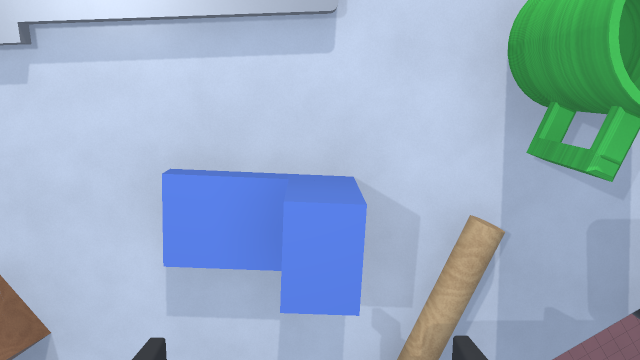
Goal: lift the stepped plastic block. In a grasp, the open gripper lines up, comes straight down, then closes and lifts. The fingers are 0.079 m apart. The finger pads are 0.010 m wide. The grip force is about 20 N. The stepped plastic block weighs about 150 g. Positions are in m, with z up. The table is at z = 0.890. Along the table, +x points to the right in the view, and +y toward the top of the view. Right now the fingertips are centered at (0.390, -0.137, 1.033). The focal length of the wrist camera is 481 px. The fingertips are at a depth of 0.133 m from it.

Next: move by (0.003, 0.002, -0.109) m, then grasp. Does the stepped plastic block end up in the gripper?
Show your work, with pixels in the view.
Open fingertips: (236, 230) and (395, 230)
Their height above the table: 0.034 m
Way in: clear.
The fingers overlap it by 0.031 m from their tips.
Width at the pads: 0.035 m
Once gripped, the pads press on it head-on.
Weight: about 150 g
Center of mass: (290, 231), 0.016 m horizontally from the middle of where it's gripped
The pads can hold that.
Answer: Yes.
